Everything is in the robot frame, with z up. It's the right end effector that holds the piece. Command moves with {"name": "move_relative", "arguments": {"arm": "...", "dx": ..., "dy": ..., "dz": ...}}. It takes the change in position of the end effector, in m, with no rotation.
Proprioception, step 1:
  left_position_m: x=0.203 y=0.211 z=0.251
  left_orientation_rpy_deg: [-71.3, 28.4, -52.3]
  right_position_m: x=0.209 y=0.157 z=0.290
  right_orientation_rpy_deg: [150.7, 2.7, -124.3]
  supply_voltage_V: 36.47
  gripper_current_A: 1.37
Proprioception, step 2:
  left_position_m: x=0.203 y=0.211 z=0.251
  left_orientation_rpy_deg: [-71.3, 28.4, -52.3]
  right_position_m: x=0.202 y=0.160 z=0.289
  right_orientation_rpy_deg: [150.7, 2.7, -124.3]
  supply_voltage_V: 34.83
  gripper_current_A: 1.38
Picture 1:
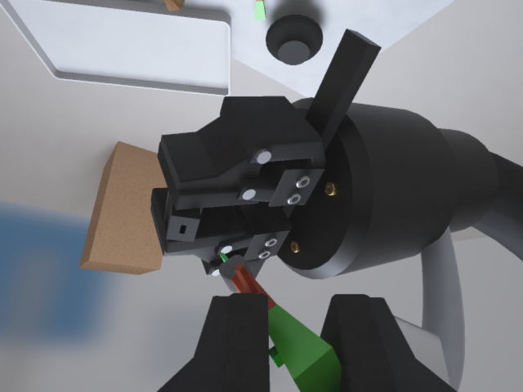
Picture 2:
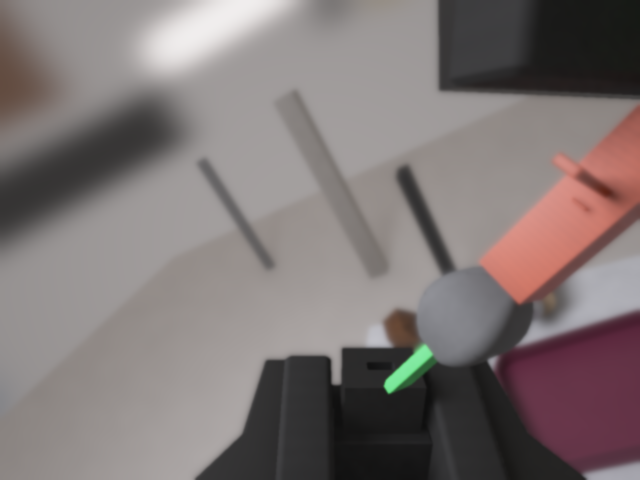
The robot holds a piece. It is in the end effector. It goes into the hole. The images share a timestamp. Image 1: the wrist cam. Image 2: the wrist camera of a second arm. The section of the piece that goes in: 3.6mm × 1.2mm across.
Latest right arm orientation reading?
[150.7, 2.7, -124.3]

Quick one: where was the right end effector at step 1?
x=0.209 y=0.157 z=0.290
